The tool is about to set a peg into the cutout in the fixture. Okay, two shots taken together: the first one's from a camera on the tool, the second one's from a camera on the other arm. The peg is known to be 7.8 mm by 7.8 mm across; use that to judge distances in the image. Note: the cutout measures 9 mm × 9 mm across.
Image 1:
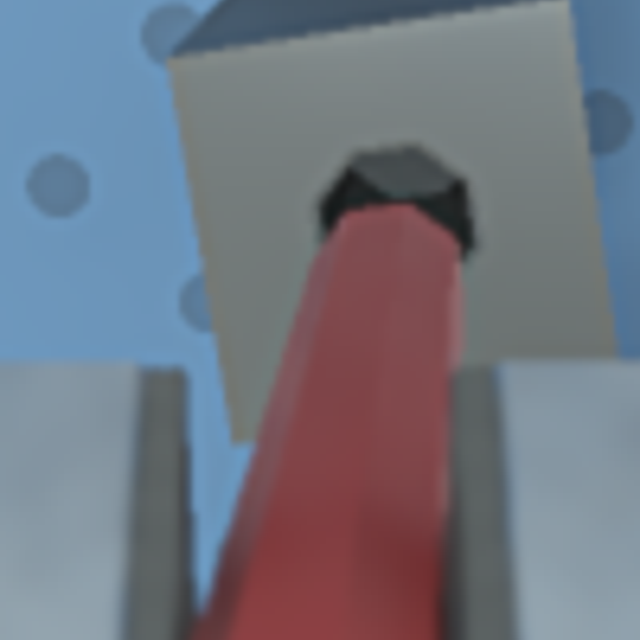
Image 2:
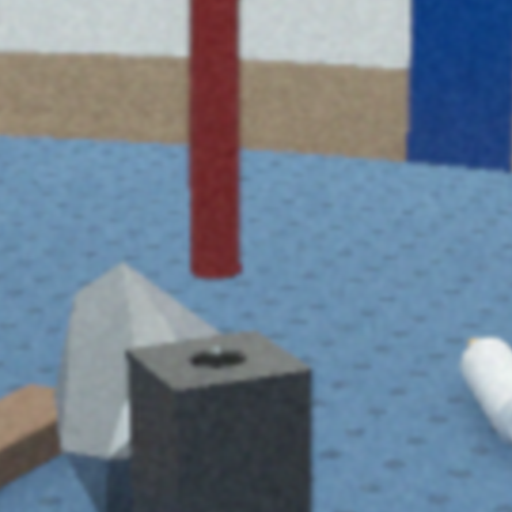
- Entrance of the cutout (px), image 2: [217, 358]
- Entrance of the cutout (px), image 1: [396, 226]
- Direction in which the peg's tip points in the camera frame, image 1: [0.06, -0.21, 0.98]

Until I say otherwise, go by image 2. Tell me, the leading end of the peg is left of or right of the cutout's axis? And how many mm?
0.0 mm
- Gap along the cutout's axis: 14.6 mm
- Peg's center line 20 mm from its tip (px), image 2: [214, 155]
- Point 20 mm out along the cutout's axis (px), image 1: [386, 295]
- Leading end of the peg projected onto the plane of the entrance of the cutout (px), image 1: [396, 227]
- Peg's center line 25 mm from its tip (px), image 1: [370, 384]
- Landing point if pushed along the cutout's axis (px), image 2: [217, 358]
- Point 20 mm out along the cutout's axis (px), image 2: [215, 242]
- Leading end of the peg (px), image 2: [215, 274]
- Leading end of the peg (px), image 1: [388, 276]
